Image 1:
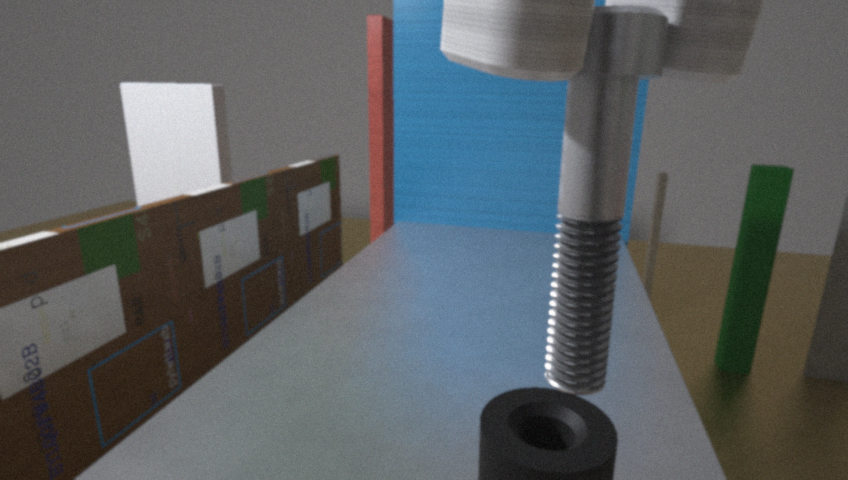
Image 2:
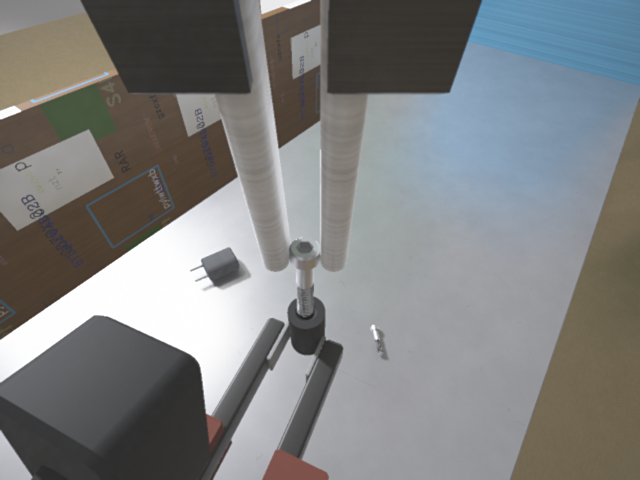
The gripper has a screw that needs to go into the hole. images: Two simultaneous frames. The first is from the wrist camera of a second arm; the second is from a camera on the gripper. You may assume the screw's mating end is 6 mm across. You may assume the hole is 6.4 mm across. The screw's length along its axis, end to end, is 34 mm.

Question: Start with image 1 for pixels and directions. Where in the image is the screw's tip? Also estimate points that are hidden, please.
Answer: (574, 380)
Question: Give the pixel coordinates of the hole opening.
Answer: (546, 424)
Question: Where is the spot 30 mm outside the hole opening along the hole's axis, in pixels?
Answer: (566, 152)
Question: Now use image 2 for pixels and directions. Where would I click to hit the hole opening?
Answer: (306, 311)
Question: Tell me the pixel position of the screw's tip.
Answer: (305, 309)
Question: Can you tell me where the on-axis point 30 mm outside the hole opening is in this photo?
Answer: (303, 263)
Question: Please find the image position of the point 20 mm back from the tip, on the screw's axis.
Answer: (305, 276)
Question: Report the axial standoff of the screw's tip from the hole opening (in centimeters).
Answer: 0.78
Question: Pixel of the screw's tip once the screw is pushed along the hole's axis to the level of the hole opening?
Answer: (305, 320)
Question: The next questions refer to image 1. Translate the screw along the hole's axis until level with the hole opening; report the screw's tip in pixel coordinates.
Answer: (568, 446)
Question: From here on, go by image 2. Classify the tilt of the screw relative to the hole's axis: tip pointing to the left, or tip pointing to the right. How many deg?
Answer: 2° left
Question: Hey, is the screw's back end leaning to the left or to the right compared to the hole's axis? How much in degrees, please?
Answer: 2° right
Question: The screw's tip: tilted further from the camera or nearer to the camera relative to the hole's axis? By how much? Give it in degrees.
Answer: 1° nearer
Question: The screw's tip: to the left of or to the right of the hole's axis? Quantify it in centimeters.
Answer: 0.04 cm left
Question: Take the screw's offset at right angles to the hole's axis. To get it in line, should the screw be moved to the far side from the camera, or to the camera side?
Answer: To the far side from the camera, 3.9 mm.
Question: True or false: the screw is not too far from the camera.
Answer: True
